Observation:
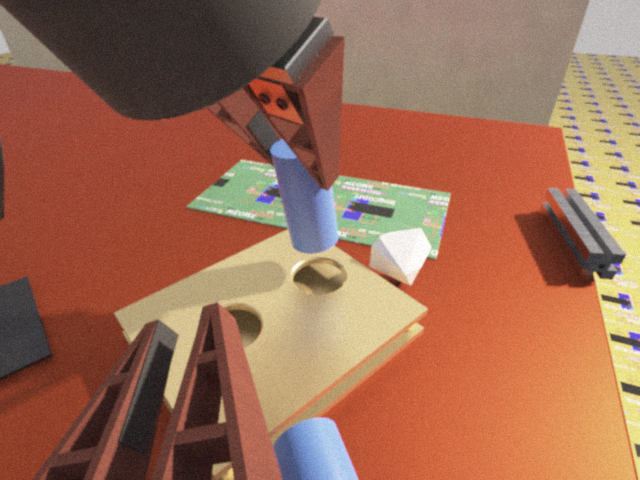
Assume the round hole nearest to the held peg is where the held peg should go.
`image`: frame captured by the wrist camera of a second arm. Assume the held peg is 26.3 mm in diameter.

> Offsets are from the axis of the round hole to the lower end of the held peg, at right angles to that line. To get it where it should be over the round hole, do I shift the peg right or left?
right
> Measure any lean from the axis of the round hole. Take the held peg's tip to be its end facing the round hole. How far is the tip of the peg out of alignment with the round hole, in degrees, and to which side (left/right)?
7 degrees, right
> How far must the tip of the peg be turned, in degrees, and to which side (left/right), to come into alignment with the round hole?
7 degrees, left
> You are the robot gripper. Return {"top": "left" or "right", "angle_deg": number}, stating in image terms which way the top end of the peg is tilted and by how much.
{"top": "left", "angle_deg": 7}
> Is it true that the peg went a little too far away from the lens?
Yes
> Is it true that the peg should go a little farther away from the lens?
No
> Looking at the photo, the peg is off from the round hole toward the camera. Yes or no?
No
